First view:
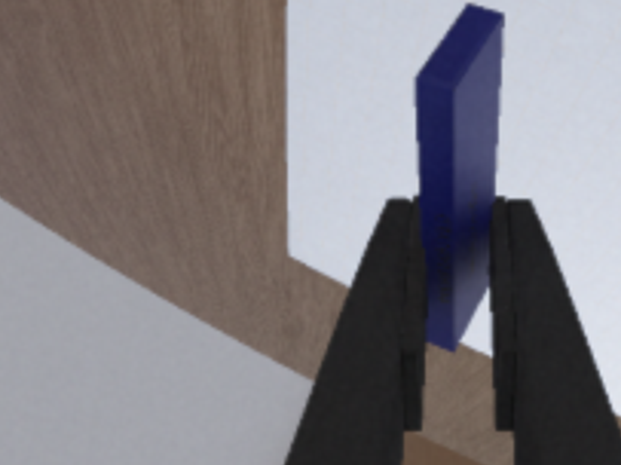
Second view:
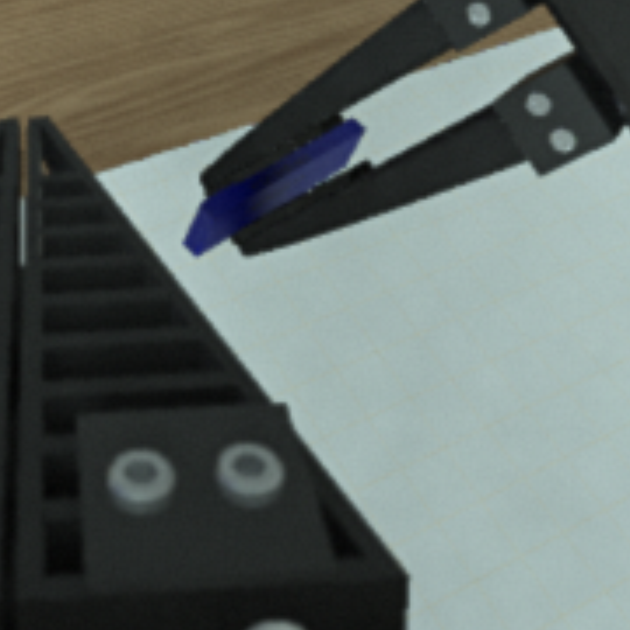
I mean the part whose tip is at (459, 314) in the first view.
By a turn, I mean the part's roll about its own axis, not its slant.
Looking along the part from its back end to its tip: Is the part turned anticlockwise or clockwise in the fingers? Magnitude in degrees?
Clockwise, 24 degrees
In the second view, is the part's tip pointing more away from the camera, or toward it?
Toward
